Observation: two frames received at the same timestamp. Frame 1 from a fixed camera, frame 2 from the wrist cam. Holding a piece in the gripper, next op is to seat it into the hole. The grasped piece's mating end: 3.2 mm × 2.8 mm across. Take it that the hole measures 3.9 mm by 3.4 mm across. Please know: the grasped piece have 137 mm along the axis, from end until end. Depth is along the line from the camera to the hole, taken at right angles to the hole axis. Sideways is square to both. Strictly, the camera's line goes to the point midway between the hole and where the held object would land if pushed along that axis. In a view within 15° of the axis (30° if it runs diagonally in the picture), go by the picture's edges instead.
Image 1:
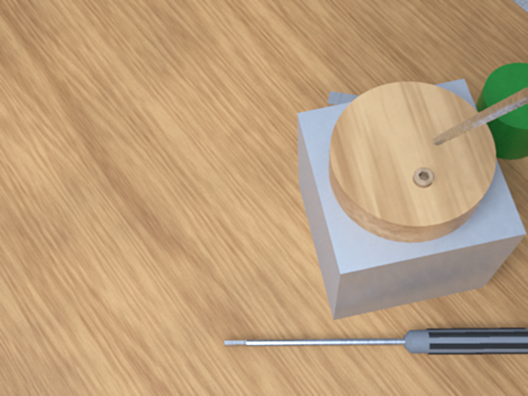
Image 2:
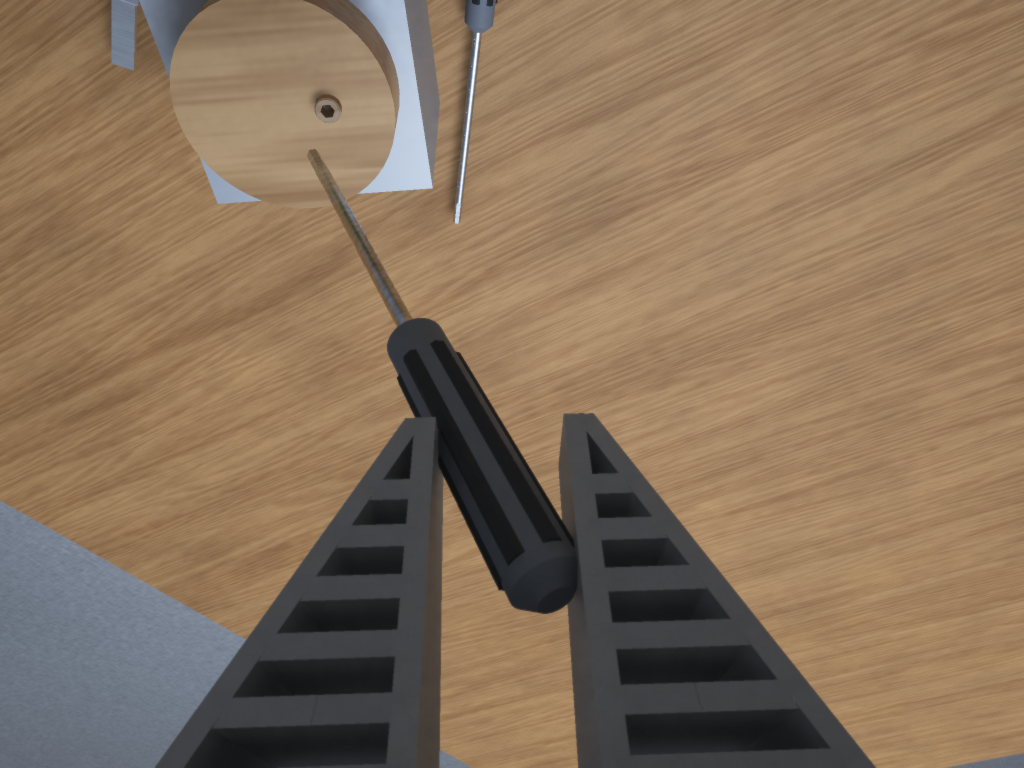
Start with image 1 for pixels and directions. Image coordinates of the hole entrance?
(424, 175)

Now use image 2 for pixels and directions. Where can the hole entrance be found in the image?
(327, 111)

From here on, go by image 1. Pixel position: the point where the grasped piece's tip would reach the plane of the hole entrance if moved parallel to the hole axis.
(424, 176)

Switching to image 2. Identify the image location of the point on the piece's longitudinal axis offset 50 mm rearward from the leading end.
(366, 252)

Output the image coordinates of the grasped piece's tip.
(313, 154)

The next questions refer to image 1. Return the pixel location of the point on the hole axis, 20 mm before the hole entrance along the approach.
(433, 148)

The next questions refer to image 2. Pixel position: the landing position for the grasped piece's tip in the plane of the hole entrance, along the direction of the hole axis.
(327, 111)

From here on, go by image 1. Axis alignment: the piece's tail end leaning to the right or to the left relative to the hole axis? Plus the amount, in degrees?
right, 13°

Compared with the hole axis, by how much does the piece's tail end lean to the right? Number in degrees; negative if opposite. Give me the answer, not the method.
13

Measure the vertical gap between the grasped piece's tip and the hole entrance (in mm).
25.2 mm

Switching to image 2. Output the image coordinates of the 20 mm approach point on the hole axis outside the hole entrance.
(315, 144)

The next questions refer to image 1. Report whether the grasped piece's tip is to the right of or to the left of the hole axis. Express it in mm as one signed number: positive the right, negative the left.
0.1

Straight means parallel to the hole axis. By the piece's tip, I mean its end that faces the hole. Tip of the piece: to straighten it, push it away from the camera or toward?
Toward

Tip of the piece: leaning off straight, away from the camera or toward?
Away

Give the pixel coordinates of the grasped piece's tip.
(436, 141)

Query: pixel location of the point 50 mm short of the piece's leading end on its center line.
(495, 111)

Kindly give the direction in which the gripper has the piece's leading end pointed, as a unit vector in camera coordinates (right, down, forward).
[-0.04, 0.06, 1.00]

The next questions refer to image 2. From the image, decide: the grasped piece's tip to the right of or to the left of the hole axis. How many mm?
right, 0.1 mm

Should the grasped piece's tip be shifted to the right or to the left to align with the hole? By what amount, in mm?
left, 0.1 mm
